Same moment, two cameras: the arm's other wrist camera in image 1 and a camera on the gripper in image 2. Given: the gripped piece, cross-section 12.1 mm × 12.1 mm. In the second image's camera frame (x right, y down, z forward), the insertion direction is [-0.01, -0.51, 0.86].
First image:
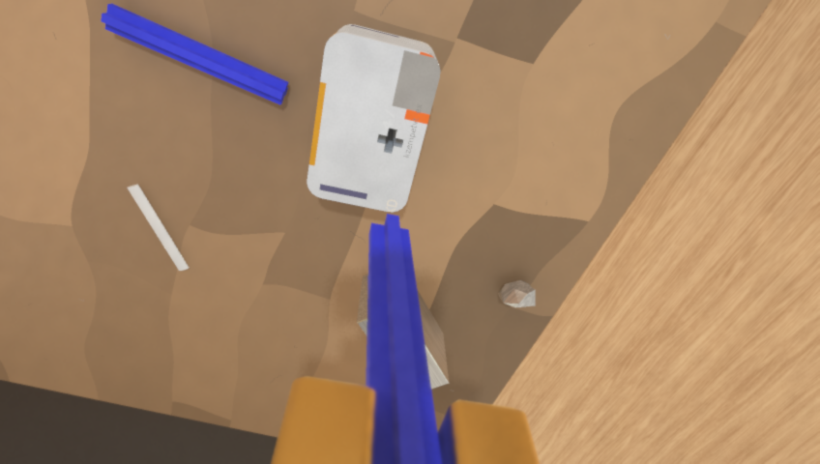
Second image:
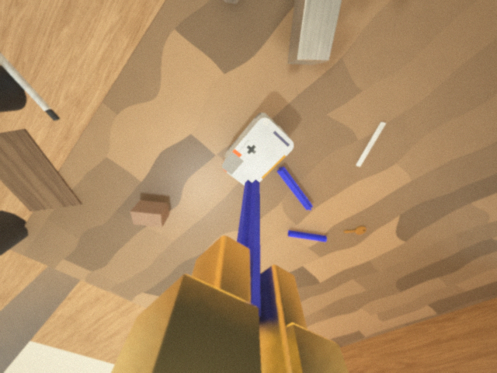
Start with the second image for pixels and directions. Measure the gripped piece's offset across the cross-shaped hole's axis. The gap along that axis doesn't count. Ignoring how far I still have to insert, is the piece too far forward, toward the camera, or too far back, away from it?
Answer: It's too far forward.
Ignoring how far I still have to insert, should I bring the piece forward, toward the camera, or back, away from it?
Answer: I should bring it back.
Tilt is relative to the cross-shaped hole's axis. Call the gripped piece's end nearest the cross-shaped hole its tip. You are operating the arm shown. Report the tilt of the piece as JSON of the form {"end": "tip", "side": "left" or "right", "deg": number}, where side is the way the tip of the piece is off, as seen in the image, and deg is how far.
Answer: {"end": "tip", "side": "right", "deg": 3}
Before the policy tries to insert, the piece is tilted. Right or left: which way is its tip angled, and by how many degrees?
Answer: Right, 3 degrees
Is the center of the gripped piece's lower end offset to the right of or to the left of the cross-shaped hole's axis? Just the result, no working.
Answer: Left
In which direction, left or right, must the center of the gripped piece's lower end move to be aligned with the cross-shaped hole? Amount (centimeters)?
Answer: Right, 0.1 cm
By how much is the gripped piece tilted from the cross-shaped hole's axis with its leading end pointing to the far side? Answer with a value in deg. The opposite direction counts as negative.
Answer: 0
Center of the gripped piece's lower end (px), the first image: (388, 231)
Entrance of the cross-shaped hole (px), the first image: (390, 141)
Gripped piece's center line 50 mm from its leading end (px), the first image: (395, 340)
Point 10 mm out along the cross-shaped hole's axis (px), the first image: (389, 147)
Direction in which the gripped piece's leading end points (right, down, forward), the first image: [-0.06, -0.48, 0.87]
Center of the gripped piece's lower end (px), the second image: (252, 185)
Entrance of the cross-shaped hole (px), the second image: (251, 149)
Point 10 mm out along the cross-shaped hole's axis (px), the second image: (251, 152)
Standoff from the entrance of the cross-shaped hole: 8.7 cm
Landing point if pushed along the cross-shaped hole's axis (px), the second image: (250, 148)
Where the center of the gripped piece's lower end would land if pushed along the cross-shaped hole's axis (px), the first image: (393, 141)
